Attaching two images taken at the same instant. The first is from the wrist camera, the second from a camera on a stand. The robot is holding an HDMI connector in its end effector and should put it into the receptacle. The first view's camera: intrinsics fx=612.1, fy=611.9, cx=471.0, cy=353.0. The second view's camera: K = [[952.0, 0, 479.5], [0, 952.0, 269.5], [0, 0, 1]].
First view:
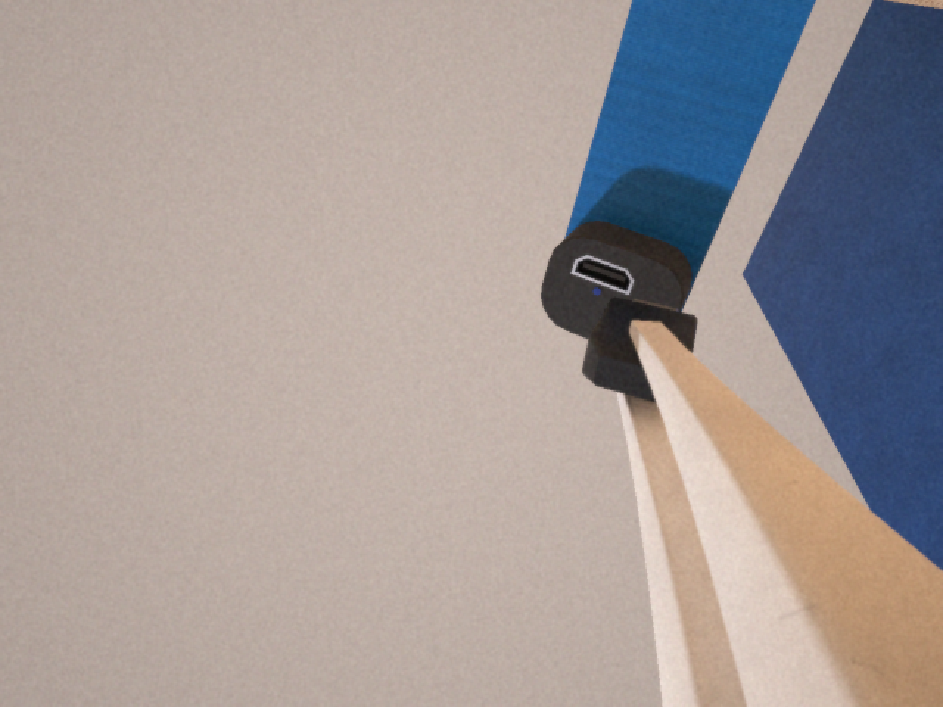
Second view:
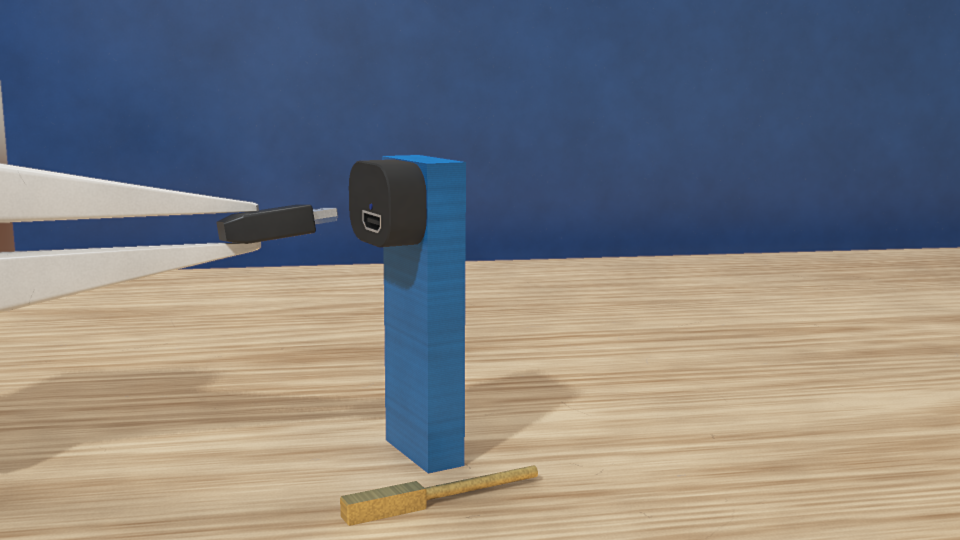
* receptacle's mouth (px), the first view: [603, 273]
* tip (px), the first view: [653, 312]
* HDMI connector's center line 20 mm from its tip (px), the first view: [643, 342]
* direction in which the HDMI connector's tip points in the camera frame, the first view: [0.37, -0.38, 0.85]
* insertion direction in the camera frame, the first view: [0.43, -0.44, 0.78]
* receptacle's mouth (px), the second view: [371, 221]
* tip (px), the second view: [331, 214]
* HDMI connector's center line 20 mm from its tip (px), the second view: [276, 223]
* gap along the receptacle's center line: 8.5 mm
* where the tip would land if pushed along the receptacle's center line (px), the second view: [354, 212]
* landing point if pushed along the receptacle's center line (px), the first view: [660, 298]
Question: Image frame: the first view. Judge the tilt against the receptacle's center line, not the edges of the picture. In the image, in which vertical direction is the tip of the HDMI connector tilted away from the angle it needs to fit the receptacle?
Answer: Down
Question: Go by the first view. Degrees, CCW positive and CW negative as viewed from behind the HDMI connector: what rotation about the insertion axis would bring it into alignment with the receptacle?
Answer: -7°
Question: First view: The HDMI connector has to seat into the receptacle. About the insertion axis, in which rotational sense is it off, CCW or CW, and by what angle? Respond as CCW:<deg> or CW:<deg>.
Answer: CCW:7
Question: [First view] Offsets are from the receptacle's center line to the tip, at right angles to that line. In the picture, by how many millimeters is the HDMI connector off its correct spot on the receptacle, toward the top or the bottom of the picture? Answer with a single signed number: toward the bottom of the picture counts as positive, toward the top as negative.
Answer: +4.2 mm
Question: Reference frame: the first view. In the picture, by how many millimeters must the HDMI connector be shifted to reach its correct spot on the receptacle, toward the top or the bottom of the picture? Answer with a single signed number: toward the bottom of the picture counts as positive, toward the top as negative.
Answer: -4.2 mm
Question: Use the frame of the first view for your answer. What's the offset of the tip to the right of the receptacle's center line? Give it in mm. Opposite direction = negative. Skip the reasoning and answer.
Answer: 15.1
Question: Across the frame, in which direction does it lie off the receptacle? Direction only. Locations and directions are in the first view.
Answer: right
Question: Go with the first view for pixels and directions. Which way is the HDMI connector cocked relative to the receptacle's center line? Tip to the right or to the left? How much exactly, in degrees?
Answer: left, 4 degrees
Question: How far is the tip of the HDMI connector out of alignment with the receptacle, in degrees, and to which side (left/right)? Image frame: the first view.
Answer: 4 degrees, left
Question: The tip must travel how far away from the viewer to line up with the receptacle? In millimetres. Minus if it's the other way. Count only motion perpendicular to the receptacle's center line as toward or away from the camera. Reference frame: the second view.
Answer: -15.3
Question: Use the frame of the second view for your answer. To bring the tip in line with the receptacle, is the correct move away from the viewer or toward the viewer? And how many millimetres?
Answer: toward, 15.3 mm
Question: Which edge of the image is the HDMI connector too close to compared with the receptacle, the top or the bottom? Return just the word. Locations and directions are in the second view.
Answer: top
